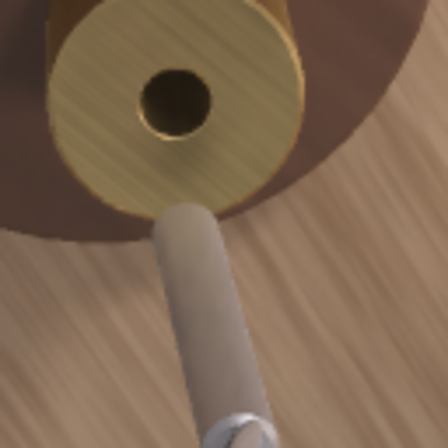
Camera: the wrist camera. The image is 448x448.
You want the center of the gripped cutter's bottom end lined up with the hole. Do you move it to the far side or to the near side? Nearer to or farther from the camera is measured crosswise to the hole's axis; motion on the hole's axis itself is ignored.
Near side
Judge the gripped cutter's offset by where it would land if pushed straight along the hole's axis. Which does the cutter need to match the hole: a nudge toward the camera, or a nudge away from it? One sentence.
It needs a nudge toward the camera.
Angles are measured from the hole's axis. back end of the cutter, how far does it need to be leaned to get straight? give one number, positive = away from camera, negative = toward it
-3°
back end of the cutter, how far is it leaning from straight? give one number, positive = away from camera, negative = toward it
+3°
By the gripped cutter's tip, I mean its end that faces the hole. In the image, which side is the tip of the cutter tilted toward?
Left
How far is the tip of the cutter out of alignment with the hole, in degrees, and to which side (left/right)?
4 degrees, left
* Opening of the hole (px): (176, 104)
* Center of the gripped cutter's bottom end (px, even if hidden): (184, 230)
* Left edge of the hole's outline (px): (140, 108)
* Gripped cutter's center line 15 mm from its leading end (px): (209, 326)
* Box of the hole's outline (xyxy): [140, 70, 211, 137]
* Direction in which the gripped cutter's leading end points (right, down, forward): [0.00, -0.51, 0.86]
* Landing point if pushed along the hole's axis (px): (179, 190)
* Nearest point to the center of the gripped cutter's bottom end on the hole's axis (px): (180, 142)
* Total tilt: 5°
